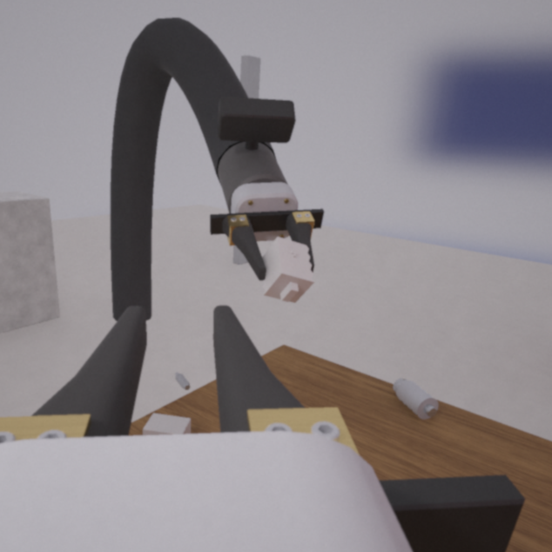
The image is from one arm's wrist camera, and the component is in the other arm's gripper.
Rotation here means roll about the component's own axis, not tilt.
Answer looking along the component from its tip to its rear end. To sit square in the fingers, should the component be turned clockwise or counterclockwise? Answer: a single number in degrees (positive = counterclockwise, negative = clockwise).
20
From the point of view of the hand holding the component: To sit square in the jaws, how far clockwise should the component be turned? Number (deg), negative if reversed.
20
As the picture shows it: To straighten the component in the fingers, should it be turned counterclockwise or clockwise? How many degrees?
counterclockwise, 20°
